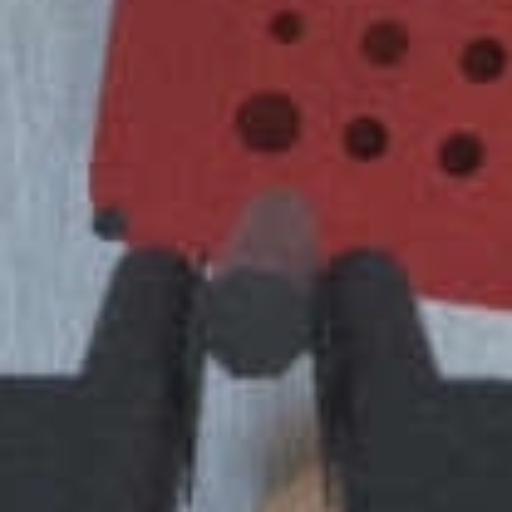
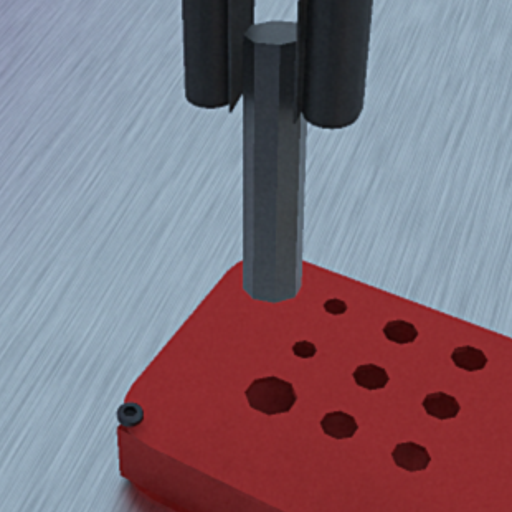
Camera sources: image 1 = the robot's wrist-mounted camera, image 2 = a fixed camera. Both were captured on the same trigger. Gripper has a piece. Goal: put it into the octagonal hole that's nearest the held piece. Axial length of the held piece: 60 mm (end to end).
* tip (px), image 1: (277, 226)
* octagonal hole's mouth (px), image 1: (268, 123)
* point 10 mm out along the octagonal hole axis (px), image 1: (270, 137)
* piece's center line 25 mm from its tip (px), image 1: (269, 259)
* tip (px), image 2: (271, 286)
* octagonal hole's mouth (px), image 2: (271, 395)
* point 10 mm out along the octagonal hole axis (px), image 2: (273, 368)
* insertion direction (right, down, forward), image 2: [0.07, 0.72, 0.69]
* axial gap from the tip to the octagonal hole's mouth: 42.9 mm
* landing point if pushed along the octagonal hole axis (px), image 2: (263, 410)
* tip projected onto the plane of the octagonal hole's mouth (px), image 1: (266, 152)
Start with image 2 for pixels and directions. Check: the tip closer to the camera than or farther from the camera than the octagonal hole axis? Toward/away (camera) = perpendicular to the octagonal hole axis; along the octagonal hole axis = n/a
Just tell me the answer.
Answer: closer
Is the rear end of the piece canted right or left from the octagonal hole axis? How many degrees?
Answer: 3 degrees left
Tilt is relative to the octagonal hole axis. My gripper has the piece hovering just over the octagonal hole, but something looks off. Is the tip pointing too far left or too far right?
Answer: Too far right.
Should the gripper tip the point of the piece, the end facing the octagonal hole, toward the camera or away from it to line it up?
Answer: Away from it
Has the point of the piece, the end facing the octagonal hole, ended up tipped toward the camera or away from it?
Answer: Toward the camera
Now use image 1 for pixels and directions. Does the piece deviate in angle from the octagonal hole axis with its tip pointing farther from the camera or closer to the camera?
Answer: farther
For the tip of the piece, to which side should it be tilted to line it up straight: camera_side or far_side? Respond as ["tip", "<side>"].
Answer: ["tip", "camera_side"]
